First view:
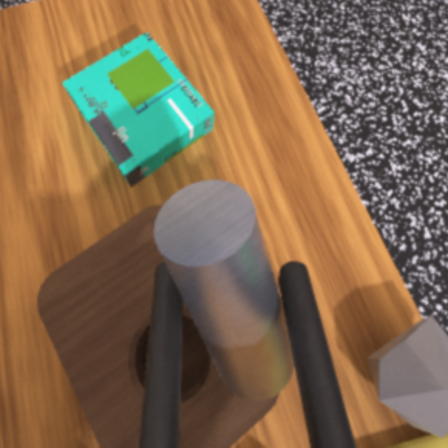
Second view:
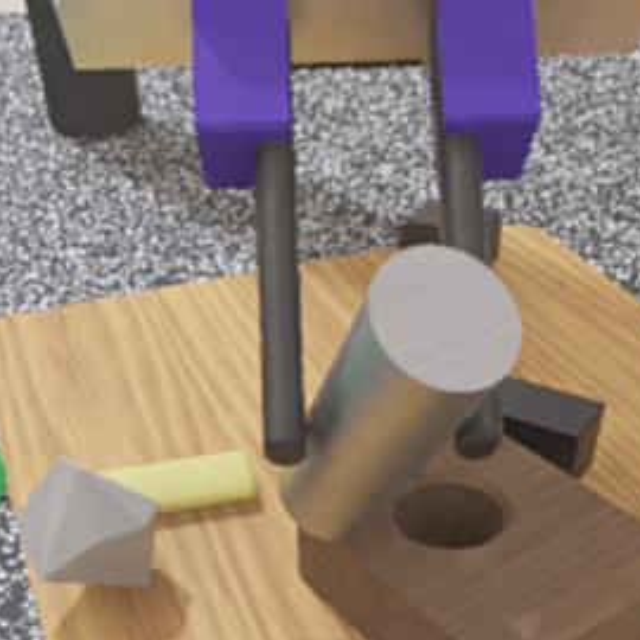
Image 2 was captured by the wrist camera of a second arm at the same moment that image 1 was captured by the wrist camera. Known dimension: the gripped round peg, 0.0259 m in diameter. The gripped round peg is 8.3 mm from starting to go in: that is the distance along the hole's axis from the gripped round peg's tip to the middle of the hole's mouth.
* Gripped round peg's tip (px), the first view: (255, 354)
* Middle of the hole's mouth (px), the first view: (172, 357)
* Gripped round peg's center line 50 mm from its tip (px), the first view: (220, 261)
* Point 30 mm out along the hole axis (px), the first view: (168, 369)
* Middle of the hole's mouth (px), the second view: (448, 508)
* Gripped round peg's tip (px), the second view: (332, 487)
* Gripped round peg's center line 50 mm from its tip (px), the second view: (408, 373)
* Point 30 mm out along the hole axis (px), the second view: (459, 394)
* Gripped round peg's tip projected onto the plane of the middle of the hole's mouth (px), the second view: (333, 516)
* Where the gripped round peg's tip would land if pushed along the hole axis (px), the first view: (252, 352)

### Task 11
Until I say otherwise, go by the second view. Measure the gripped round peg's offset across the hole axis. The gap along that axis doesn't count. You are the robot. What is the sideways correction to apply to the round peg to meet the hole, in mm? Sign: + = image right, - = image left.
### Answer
+26.9 mm

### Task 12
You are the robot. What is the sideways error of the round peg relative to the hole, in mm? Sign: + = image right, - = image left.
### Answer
-26.9 mm

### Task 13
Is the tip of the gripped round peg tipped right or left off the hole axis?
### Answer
Left

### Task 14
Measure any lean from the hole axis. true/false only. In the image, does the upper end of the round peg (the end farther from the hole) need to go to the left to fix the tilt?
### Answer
true

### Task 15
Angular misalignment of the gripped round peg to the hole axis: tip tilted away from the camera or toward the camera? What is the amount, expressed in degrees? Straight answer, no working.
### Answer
Away, 29°

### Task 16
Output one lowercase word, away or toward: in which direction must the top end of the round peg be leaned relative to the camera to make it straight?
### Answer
away

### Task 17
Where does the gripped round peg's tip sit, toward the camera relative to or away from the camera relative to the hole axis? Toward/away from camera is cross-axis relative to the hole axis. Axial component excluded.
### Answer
Toward
